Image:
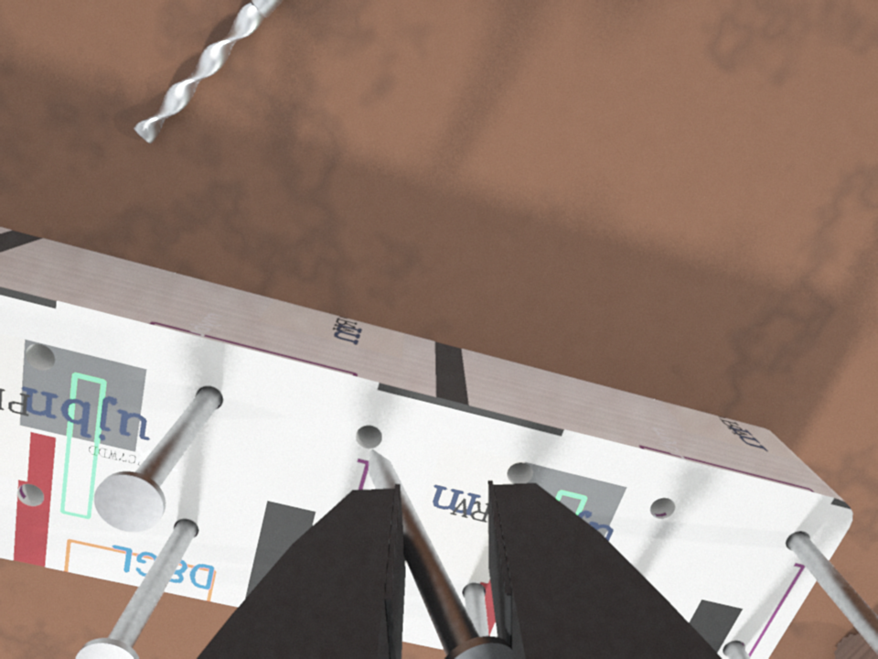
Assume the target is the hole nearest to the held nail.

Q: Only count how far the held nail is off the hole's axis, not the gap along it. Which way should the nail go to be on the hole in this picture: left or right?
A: left
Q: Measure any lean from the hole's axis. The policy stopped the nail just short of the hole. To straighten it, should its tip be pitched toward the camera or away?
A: Its tip should be pitched toward the camera.
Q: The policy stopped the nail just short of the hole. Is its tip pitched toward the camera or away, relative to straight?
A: Its tip is pitched away from the camera.
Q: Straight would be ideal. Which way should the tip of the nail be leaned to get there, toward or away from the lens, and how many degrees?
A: Toward the lens, 4°
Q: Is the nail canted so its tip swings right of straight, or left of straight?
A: Left
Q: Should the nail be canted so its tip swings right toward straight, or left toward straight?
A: Right
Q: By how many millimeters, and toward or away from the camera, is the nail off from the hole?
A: 2.5 mm toward the camera.
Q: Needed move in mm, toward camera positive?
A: -2.5 mm
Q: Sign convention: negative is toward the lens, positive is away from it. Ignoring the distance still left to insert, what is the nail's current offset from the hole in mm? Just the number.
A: -2.5
